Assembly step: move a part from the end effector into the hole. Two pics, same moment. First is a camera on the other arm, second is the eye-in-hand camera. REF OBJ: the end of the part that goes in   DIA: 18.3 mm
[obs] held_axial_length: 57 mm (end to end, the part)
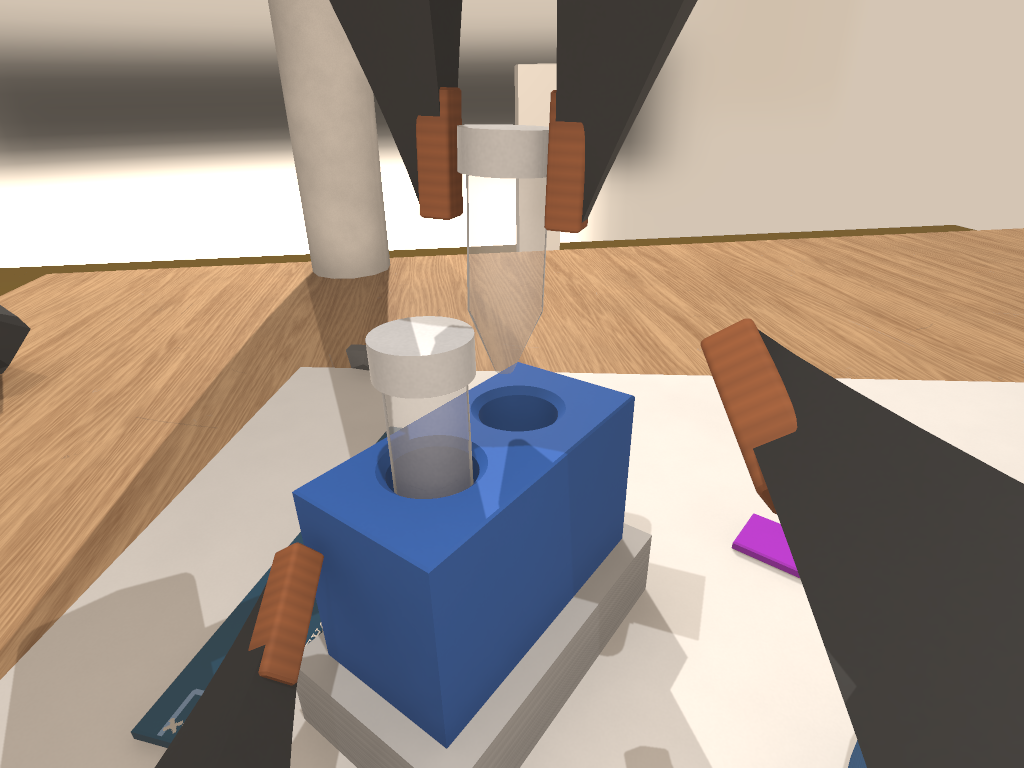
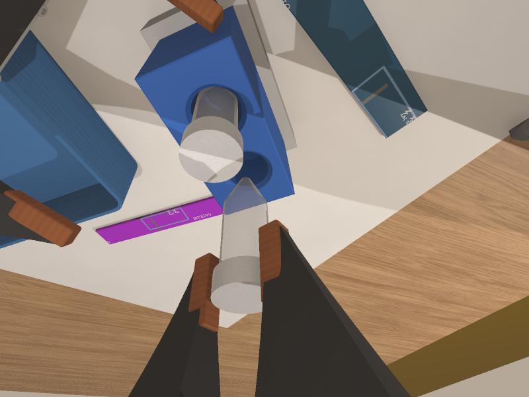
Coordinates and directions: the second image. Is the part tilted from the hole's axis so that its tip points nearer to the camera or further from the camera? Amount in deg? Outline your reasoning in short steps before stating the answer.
If it were straight, the part would be seen about 40° from end-on
It's seen about 41° from end-on
Its tail end leans 41 - 40 = 1° further from the camera, so its tip points nearer to the camera
=> 1 degree nearer
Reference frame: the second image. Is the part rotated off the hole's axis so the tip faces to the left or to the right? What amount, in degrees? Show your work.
Tip at (245, 180)
50 mm back along its center line: (245, 280)
If it were straight, that would be at (248, 277)
The difference has a component of 3.0 px to the left
At about 3.02 px/mm, that's 3.0 / 3.02 = 1.0 mm
Its tail end leans asin(1.0 / 50) = 1° that way, so its tip points to the right
=> 1 degree right
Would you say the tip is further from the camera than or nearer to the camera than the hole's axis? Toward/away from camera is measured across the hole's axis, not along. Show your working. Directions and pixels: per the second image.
The second image: tip at (245, 180), hole at (246, 172)
The first image: tip at (504, 370), hole at (518, 406)
Let g be the gap along the axis, d the offset away from the second image's camera, and s the offset to the right in the second image
s ≈ -0.7 mm
In the second image it looks 3.9 mm out along the axis: 0.61 g + 0.79 d = 3.9
In the first image it looks 9.3 mm out along the axis: 0.88 g + 0.26 d + 0.41 s = 9.3
Solving: g = 12.2 mm, d = -4.5 mm
=> nearer
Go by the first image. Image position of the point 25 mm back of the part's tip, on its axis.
(506, 274)
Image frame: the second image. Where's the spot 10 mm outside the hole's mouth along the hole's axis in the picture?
(247, 185)
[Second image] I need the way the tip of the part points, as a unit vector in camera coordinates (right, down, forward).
[-0.03, -0.71, 0.70]
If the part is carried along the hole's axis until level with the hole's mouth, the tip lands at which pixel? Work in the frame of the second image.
(245, 164)
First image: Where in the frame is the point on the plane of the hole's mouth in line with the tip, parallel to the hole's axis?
(505, 412)
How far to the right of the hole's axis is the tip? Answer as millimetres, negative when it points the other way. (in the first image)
-3.5
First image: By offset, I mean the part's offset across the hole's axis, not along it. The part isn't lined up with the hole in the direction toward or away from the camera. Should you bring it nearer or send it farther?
Farther
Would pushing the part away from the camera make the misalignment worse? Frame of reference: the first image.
No
